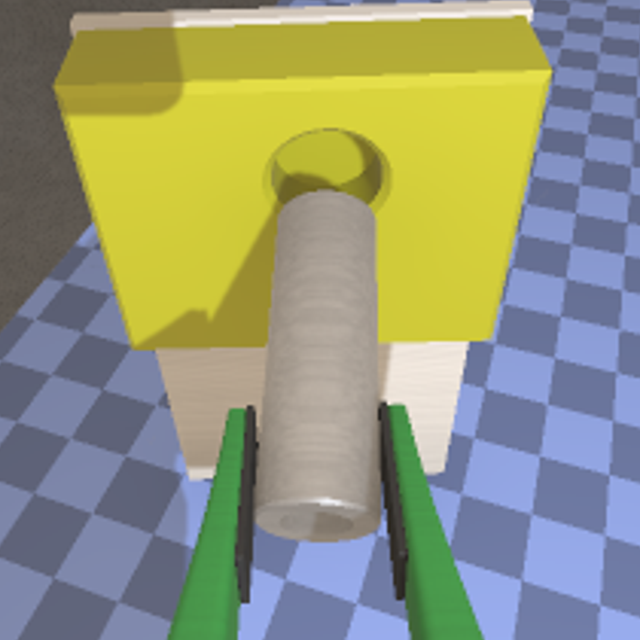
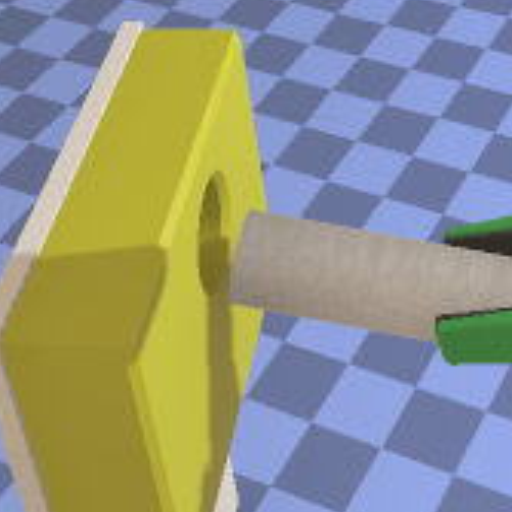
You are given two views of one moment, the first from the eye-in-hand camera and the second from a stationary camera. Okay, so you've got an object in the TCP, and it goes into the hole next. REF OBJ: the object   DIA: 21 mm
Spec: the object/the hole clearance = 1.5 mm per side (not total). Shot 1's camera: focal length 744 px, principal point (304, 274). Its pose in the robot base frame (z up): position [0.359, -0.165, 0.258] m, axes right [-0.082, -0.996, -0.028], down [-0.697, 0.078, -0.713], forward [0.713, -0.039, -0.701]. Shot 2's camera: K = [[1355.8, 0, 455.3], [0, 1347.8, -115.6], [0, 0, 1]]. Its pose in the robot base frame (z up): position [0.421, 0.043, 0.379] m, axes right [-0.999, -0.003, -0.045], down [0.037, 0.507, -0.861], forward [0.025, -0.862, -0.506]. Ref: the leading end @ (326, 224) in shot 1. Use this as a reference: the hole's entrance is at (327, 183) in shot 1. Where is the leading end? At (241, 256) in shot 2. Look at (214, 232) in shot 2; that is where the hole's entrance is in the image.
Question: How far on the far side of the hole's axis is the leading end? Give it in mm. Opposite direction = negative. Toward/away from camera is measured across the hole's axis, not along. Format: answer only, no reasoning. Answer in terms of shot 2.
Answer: 4.7
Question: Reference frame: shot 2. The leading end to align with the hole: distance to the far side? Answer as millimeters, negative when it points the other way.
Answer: -4.7
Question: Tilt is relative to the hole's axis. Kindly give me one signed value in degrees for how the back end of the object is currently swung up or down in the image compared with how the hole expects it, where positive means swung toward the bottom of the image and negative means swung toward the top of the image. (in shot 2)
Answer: +9°
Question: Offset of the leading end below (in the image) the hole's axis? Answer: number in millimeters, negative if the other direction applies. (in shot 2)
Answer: 5.0
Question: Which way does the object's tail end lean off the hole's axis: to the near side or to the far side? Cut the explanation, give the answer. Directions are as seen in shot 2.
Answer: far side
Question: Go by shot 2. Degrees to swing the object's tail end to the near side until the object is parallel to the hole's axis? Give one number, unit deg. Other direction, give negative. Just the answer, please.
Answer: 4
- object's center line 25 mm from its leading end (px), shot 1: (323, 322)
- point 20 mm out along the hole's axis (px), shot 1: (330, 247)
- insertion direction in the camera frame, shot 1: [-0.01, -0.70, 0.71]
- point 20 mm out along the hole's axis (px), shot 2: (303, 234)
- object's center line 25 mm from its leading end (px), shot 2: (350, 276)
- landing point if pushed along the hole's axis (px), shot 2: (218, 255)
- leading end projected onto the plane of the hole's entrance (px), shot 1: (326, 208)
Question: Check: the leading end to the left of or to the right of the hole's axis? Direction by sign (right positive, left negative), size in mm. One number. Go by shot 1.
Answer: -0.5
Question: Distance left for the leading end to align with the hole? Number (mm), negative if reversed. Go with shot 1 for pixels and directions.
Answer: -0.5
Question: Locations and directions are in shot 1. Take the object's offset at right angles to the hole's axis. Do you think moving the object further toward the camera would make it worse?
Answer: No
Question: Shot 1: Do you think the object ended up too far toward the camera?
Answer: No
